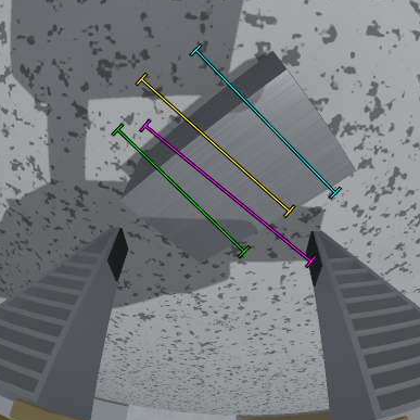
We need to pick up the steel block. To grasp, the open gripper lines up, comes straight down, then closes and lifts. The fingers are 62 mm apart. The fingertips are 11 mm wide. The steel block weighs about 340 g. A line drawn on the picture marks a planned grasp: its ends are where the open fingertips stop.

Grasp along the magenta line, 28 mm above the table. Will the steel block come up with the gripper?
No.
